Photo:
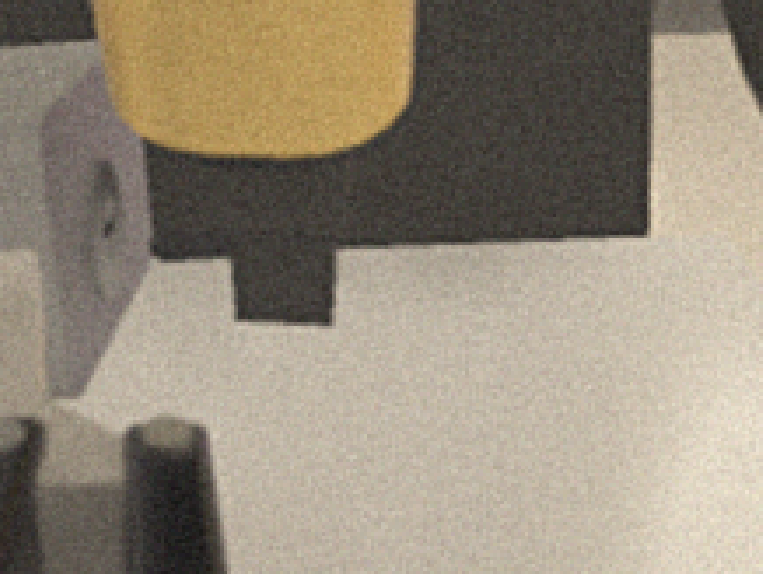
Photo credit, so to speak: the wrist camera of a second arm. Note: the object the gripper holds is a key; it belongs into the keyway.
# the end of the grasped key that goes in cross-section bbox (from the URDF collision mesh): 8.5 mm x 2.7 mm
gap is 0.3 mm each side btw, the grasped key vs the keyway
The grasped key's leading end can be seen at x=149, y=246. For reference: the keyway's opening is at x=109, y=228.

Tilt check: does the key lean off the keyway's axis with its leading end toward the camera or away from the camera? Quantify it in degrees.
Toward, 6°
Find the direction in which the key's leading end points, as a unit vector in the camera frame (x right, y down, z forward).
[-0.99, 0.06, 0.14]
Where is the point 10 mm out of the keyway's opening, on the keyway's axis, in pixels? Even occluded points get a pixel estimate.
x=152, y=226
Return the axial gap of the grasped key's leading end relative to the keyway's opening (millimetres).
9.1 mm
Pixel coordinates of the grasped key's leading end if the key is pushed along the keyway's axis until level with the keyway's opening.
x=111, y=247
